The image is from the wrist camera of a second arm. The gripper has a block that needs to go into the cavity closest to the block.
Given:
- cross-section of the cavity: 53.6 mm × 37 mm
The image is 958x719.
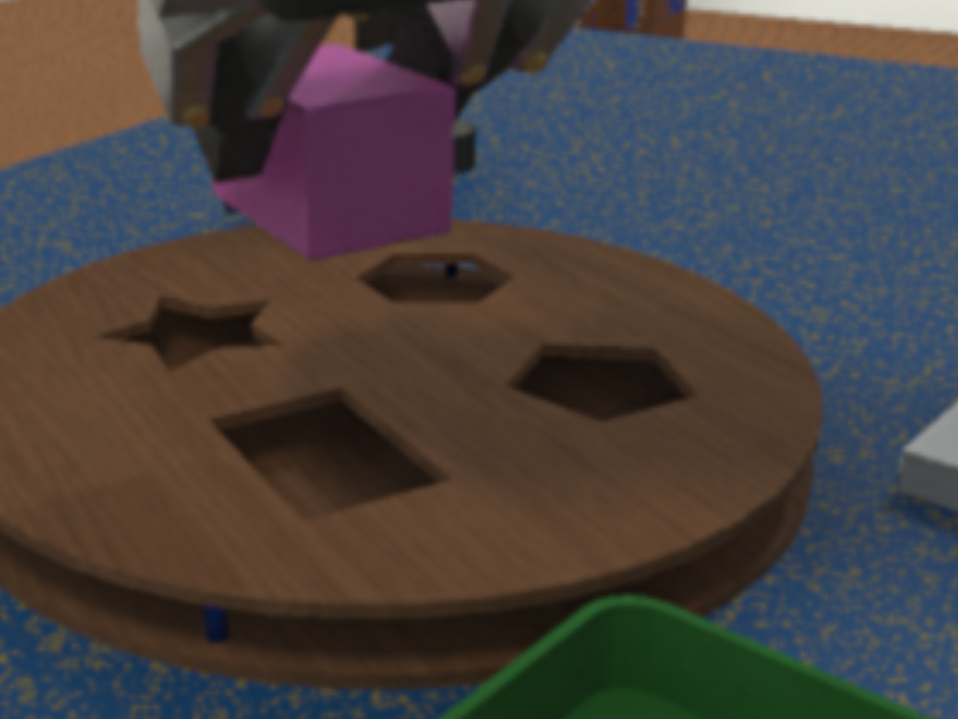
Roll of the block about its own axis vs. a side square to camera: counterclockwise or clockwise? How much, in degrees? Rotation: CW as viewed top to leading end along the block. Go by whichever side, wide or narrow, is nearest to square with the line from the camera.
counterclockwise, 26°

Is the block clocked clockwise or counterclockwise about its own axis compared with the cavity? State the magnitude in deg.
0°

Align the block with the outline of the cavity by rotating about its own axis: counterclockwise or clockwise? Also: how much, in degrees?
0°

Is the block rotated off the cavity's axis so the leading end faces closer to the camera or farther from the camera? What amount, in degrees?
0°

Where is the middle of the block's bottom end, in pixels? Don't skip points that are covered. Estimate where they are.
(326, 214)

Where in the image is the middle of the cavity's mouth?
(324, 448)

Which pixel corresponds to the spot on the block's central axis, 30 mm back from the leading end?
(323, 75)

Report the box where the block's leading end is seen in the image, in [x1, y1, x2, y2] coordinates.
[218, 175, 446, 261]

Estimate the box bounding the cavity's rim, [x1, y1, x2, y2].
[207, 387, 453, 521]

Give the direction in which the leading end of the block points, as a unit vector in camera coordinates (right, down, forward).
[0.05, 0.90, 0.43]

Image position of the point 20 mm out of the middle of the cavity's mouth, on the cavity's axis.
(322, 370)

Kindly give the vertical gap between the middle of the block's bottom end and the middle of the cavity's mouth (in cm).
5.66 cm

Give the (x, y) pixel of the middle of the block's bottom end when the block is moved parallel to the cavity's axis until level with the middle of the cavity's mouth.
(331, 445)
